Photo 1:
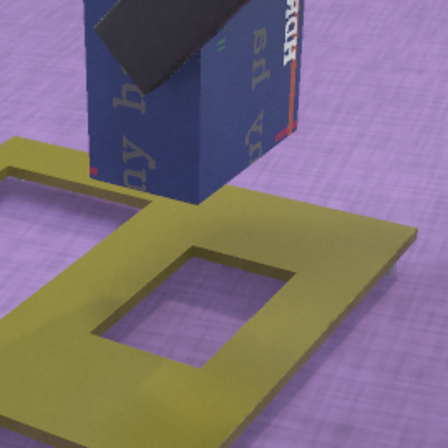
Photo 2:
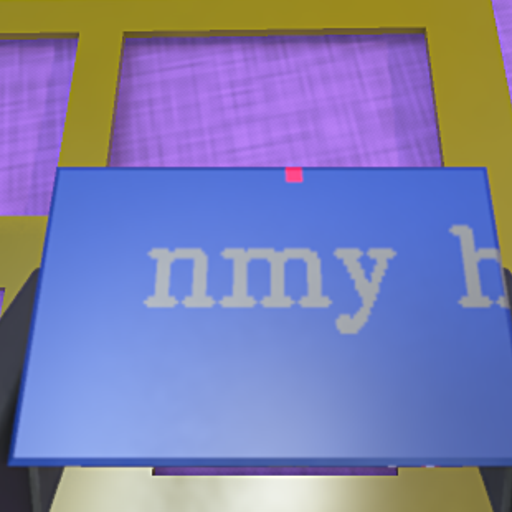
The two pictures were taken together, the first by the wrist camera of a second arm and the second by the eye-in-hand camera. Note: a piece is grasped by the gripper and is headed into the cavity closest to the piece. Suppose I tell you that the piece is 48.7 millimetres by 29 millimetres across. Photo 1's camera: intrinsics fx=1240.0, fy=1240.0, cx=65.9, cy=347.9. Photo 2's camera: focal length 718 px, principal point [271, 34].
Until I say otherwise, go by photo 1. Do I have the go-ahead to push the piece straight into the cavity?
Yes. It's lined up and straight, so guide it straight in.
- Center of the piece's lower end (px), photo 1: [196, 155]
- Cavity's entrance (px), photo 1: [195, 302]
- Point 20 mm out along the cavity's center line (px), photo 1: [195, 233]
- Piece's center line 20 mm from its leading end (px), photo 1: [197, 75]
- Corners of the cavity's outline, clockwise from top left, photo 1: [89, 333], [192, 245], [296, 272], [200, 368]
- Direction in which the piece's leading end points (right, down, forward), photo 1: [0.04, 0.84, 0.54]
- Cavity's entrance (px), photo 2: [274, 390]
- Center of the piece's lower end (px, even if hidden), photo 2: [271, 368]
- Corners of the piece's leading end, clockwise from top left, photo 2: [140, 284], [401, 284], [418, 462], [124, 462]
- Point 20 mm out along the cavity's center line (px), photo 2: [272, 380]
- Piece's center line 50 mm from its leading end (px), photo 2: [271, 314]
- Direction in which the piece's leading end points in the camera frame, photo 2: [0.00, 0.52, 0.85]
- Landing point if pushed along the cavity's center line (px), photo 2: [276, 392]
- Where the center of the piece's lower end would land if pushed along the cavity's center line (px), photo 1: [198, 301]
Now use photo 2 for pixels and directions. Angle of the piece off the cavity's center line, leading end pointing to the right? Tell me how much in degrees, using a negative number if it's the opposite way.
-2
